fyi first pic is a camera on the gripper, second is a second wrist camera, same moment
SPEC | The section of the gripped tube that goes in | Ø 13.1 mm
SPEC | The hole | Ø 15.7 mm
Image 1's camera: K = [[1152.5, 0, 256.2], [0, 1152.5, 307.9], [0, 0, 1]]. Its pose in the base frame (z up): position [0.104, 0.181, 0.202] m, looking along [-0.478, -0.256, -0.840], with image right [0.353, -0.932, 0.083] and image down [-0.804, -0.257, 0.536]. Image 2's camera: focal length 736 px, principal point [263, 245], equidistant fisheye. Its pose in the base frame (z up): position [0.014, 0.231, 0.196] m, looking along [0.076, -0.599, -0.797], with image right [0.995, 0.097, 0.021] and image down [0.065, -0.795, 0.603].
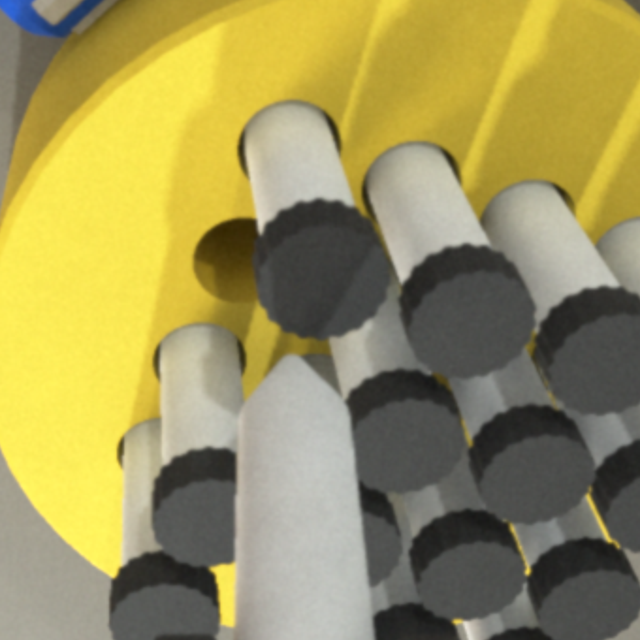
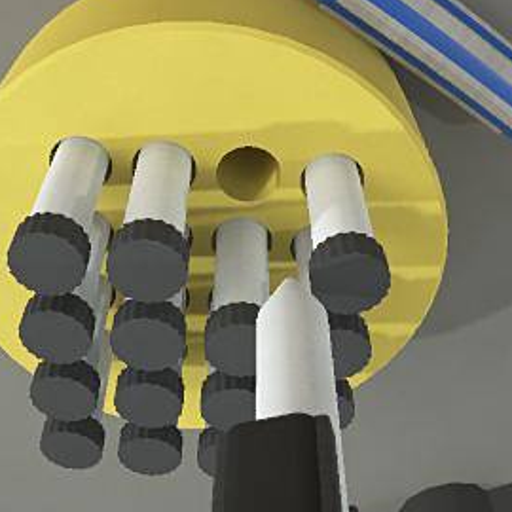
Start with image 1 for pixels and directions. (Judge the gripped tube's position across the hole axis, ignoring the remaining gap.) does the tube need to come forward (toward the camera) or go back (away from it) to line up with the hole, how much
back, 6.9 mm
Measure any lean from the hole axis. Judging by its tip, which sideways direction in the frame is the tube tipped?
Right
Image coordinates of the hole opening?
[242, 261]
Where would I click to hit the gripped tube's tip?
[291, 365]
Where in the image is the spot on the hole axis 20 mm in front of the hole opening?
[252, 331]
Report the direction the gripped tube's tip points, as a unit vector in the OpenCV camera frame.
[0.00, -0.54, 0.84]
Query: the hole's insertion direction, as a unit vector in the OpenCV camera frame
[-0.08, -0.54, 0.84]
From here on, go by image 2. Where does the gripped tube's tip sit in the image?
[290, 284]
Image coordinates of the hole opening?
[248, 174]
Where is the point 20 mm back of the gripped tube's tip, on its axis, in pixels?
[294, 350]
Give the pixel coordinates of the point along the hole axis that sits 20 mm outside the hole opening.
[249, 223]
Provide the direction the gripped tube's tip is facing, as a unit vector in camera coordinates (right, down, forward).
[0.00, -0.54, 0.84]
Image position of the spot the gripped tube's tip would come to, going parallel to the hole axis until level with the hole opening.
[282, 179]
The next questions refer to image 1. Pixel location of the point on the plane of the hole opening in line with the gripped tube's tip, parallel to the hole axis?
[264, 218]
